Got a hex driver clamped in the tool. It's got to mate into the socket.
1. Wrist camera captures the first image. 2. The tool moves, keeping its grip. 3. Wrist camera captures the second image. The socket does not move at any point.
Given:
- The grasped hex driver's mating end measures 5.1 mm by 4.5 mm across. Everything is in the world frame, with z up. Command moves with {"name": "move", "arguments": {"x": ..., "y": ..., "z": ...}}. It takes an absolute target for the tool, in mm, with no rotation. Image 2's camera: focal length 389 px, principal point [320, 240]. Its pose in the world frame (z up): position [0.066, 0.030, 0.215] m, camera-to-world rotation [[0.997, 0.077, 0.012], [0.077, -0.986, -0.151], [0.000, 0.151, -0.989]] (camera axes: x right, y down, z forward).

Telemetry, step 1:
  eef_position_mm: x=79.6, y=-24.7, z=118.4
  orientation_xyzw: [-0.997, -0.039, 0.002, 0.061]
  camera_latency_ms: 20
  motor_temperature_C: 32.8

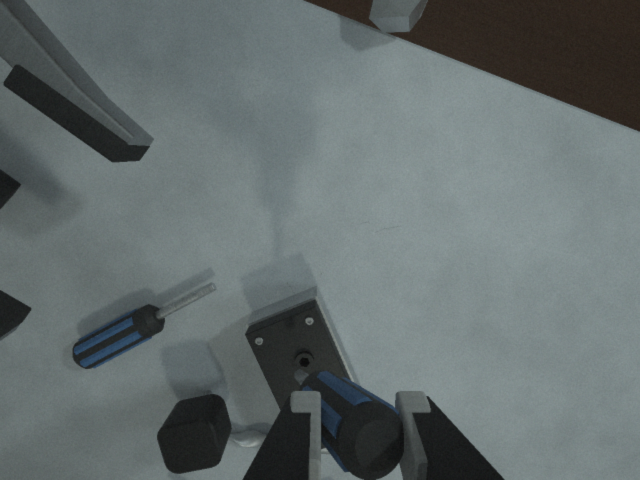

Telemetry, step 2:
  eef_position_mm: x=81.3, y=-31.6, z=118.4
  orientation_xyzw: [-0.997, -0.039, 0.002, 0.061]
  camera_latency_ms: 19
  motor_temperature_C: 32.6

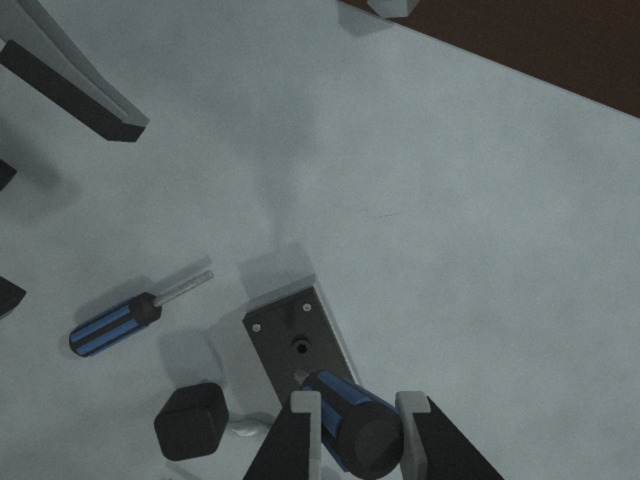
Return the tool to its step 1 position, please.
{"name": "move", "arguments": {"x": 79.6, "y": -24.7, "z": 118.4}}
